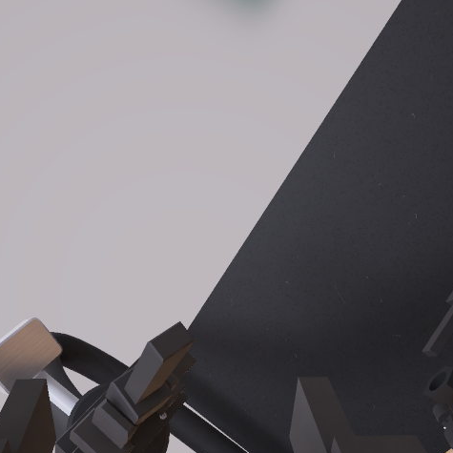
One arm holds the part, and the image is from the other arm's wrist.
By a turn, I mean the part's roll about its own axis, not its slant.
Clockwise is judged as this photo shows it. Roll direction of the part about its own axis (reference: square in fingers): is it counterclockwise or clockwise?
clockwise
